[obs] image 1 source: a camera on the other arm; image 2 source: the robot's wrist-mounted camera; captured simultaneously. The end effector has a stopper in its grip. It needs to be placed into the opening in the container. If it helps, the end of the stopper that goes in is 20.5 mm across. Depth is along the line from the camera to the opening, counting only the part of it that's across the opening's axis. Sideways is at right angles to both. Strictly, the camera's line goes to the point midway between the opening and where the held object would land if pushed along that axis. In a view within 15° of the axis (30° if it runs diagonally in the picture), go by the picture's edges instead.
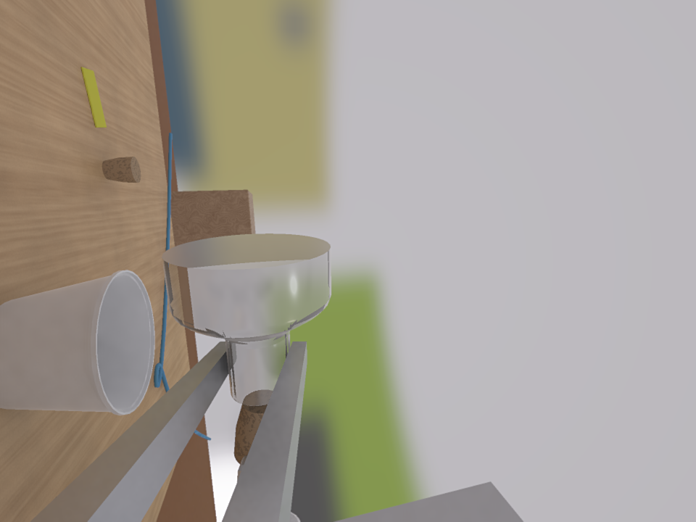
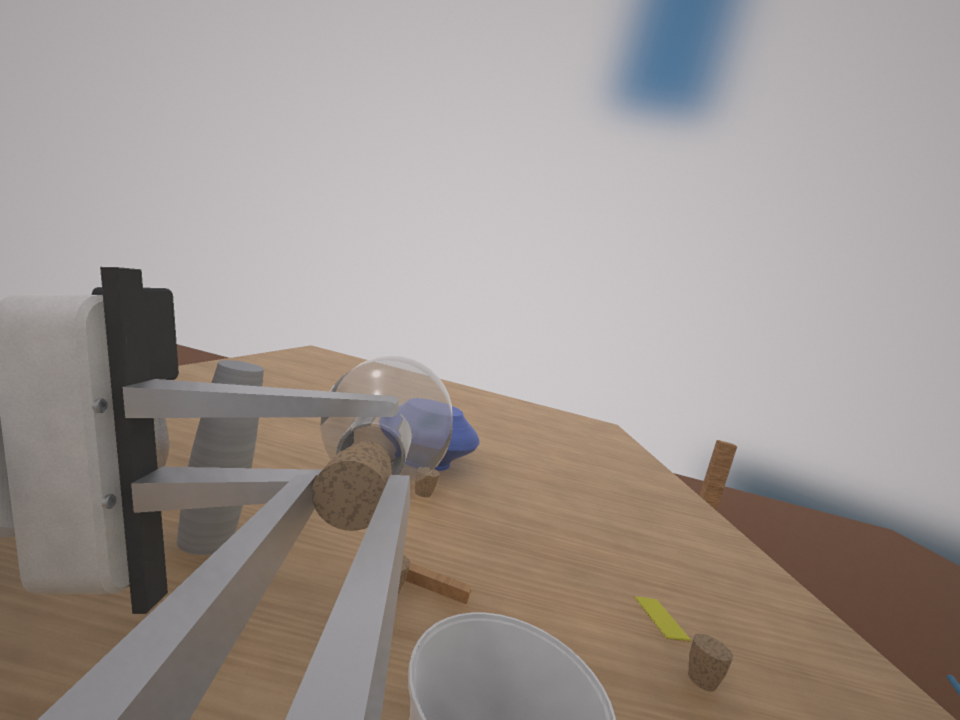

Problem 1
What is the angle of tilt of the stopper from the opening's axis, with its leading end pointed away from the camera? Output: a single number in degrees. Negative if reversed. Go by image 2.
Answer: -5

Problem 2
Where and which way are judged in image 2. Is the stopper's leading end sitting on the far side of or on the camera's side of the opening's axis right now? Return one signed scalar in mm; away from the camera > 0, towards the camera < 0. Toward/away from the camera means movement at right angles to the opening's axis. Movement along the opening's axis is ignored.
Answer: +0.2
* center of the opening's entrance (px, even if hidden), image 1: (262, 386)
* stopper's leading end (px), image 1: (262, 400)
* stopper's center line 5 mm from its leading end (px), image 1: (262, 411)
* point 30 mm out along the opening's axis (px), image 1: (266, 448)
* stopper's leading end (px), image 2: (367, 463)
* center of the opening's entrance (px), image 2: (370, 455)
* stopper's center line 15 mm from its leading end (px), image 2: (356, 484)
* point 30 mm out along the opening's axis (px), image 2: (352, 491)
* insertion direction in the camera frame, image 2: [-0.06, -0.13, 0.99]
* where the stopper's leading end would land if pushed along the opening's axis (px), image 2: (370, 456)
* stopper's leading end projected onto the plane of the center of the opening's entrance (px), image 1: (261, 386)
